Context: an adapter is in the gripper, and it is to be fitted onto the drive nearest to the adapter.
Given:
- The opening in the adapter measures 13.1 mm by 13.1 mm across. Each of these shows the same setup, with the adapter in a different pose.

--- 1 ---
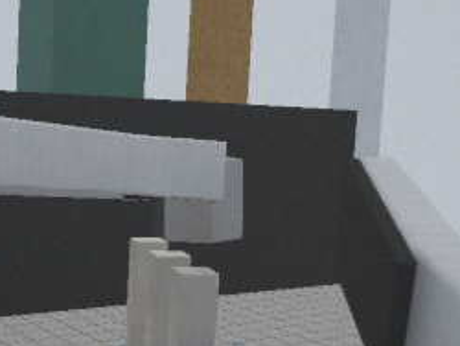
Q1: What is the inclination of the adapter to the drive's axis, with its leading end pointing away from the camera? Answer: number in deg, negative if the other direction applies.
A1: 1
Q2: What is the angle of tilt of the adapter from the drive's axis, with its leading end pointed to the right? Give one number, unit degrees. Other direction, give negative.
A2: 3
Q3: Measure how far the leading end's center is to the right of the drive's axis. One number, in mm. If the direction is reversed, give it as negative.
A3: 0

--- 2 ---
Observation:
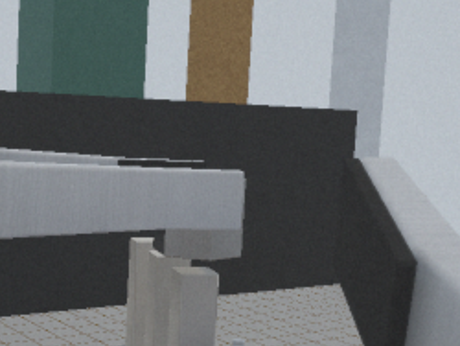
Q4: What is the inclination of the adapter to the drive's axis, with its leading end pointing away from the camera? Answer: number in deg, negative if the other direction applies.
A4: 0
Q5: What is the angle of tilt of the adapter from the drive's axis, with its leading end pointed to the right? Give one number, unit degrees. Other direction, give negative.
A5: 0
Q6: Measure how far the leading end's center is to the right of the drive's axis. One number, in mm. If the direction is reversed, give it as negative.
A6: 0

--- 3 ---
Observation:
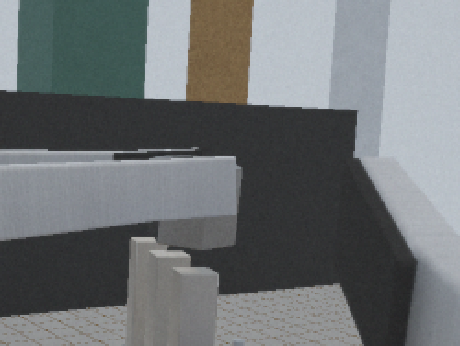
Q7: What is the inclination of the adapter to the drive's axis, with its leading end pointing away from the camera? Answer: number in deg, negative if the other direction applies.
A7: 6
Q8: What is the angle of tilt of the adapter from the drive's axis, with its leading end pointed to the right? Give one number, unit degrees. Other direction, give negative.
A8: -2
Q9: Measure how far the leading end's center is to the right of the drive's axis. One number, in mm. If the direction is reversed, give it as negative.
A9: -2

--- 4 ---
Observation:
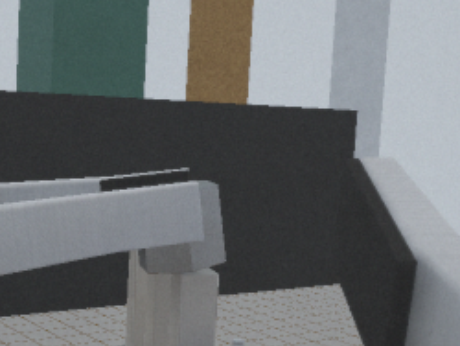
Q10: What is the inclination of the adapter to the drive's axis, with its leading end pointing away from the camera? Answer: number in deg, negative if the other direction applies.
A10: 2
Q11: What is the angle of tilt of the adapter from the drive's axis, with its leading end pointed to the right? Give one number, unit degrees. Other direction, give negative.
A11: 9
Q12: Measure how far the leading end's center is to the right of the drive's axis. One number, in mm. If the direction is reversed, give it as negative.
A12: -4

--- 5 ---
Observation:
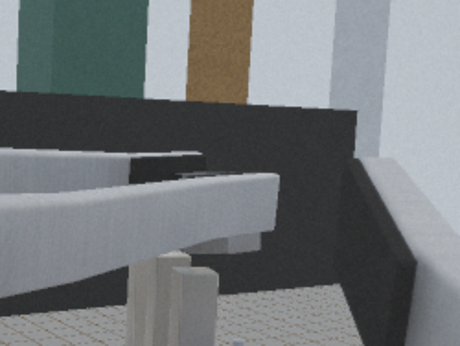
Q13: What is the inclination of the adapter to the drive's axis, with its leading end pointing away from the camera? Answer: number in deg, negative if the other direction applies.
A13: -3
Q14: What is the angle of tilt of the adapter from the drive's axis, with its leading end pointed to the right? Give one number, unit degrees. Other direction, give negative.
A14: 4
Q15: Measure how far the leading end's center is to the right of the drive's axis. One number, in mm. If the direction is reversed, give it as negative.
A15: 6

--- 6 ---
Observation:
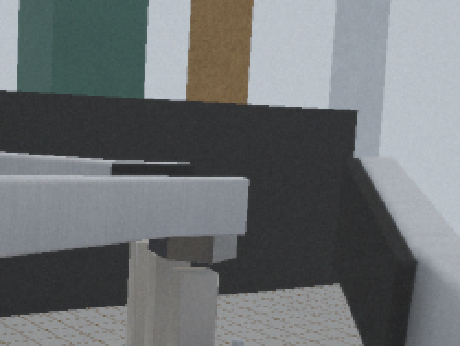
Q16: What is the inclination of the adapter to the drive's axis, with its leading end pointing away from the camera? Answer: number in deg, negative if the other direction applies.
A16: 2
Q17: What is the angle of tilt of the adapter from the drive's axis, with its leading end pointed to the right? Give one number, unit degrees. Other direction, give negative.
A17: -1
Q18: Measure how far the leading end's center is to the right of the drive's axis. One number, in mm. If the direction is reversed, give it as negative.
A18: -1

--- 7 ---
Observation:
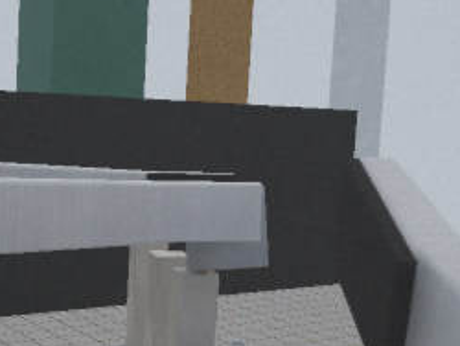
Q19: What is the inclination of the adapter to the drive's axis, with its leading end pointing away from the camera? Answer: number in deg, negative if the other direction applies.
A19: -7
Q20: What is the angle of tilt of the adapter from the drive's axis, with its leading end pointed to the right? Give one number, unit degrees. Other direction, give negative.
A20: 6
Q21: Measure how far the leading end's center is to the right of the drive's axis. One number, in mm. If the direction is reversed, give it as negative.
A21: 10

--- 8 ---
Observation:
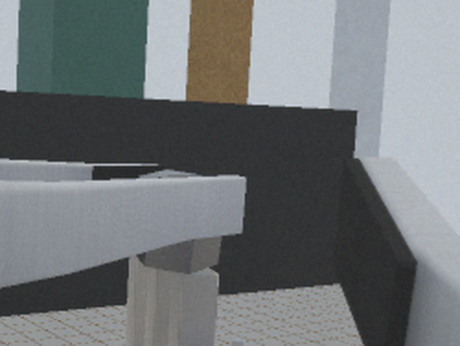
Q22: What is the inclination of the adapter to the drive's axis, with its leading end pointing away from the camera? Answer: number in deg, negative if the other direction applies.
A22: 13
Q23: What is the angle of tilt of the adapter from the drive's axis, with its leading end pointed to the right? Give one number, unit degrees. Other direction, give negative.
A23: -4
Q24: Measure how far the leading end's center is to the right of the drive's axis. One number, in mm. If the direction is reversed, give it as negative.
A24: -7
